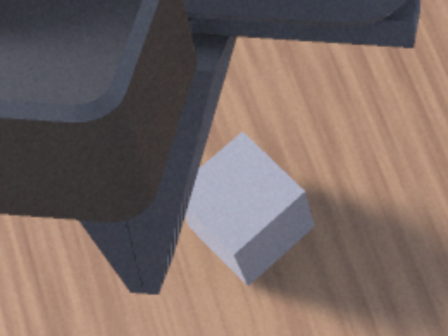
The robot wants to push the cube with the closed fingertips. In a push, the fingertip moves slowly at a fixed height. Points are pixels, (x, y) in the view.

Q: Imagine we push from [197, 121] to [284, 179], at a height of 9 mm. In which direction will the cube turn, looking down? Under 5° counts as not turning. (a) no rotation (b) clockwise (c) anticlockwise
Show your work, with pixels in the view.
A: In the view, it goes mostly right.
The center of mass is at [245, 209]. Projected to the push's height, it's at [246, 214].
The push's line passes above the center of mass.
Pushing right, above the center of mass, turns it clockwise.
Answer: b
